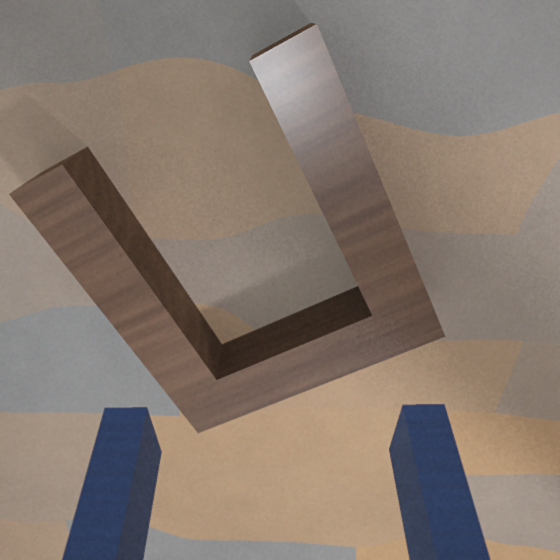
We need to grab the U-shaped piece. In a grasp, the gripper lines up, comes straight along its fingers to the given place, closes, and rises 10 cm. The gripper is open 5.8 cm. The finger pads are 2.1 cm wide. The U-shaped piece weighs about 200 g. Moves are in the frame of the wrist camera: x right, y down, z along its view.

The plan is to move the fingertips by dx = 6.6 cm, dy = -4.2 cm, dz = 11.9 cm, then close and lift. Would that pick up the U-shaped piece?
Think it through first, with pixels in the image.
Open fingertips: (354, 267) and (474, 266)
Their height above the table: 1.6 cm
Way in: a finger hits the U-shaped piece at (358, 286).
Answer: No
